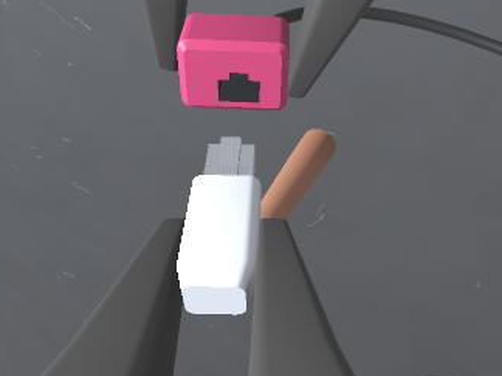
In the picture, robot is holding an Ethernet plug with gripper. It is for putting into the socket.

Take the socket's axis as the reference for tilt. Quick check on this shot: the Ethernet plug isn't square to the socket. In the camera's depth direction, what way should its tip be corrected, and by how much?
Away from the camera, 2°

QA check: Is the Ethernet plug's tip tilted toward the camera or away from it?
The tip is tilted 2° toward the camera.

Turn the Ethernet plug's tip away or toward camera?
away

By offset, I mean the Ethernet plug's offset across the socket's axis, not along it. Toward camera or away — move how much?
4 mm toward the camera.

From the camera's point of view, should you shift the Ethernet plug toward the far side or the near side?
The near side

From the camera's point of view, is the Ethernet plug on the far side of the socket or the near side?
The far side
